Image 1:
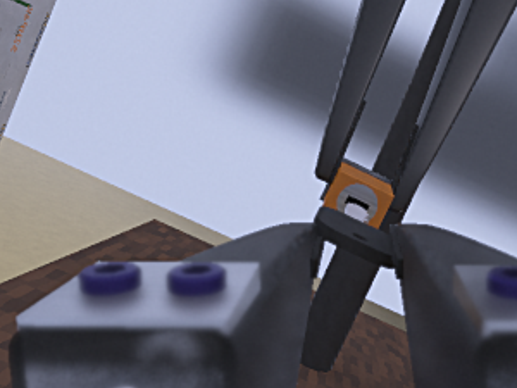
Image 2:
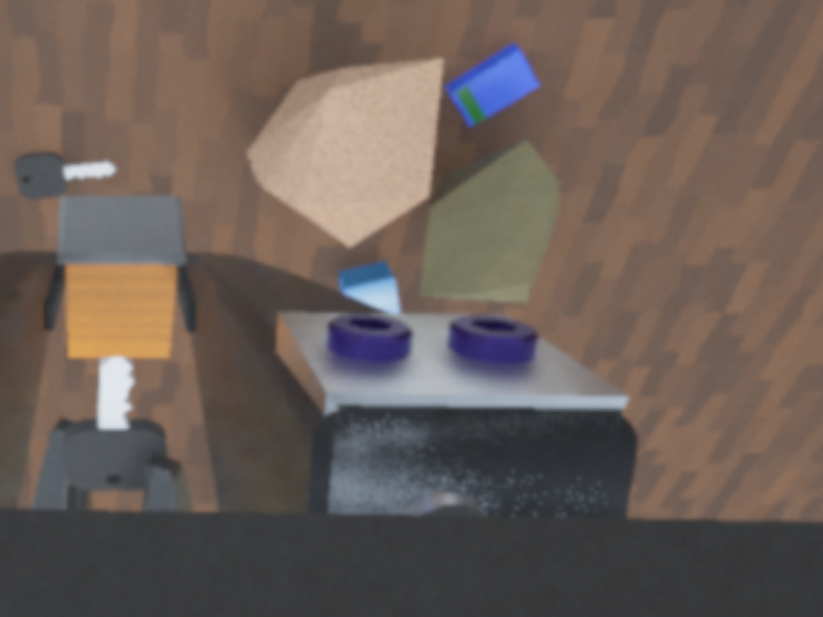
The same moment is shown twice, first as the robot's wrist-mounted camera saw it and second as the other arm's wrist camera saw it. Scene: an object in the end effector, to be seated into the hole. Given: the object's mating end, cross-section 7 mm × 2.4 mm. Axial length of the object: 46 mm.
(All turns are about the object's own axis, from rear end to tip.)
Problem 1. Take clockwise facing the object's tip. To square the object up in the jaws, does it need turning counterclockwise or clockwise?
Clockwise

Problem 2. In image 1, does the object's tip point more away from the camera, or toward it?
Away

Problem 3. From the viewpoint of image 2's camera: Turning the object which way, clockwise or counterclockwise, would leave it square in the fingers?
Clockwise

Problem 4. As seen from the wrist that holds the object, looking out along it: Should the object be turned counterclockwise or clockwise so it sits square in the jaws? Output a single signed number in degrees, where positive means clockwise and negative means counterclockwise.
-25

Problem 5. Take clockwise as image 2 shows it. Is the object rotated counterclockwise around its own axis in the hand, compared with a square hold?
Yes
